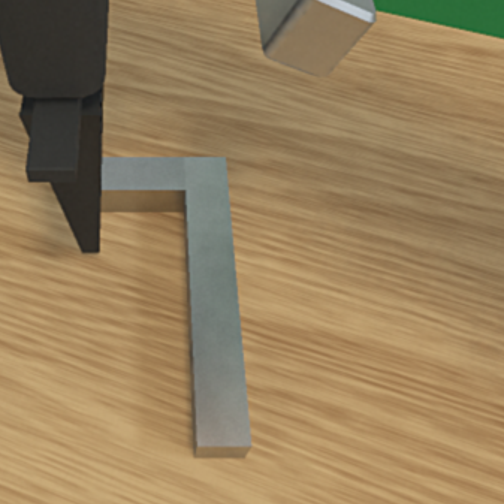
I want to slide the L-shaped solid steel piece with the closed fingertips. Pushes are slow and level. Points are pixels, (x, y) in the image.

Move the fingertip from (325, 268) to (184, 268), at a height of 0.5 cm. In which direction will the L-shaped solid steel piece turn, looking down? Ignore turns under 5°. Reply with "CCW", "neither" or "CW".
neither
